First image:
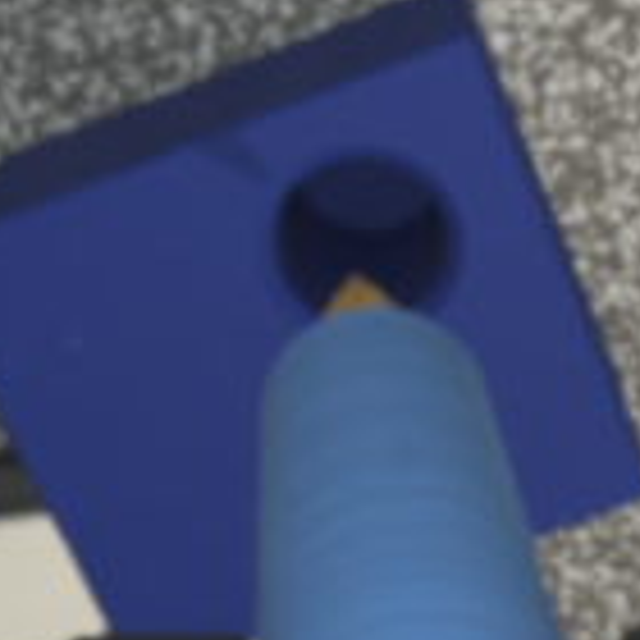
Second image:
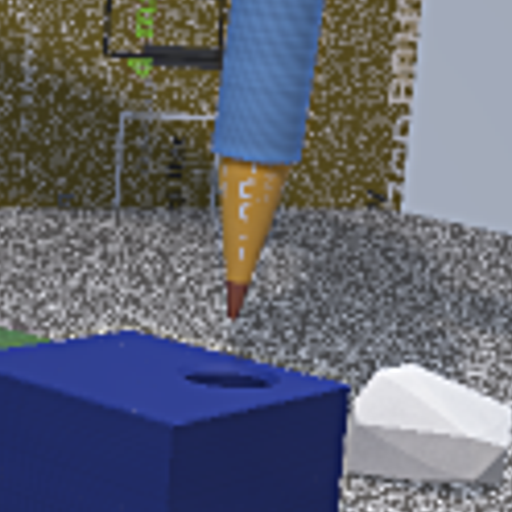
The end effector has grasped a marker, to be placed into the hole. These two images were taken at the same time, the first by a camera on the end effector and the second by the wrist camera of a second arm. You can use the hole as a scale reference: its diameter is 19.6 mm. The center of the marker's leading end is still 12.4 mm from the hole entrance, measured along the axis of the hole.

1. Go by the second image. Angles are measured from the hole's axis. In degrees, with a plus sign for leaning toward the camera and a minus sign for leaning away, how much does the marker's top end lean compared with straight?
+3°
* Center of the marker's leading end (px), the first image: [355, 283]
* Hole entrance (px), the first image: [359, 246]
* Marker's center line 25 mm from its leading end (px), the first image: [368, 369]
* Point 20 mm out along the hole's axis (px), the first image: [353, 308]
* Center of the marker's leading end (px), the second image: [232, 319]
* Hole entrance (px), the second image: [228, 375]
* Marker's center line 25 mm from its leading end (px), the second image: [248, 206]
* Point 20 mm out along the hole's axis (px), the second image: [235, 285]
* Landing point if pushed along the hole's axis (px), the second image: [228, 375]
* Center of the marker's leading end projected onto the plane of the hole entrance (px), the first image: [359, 247]
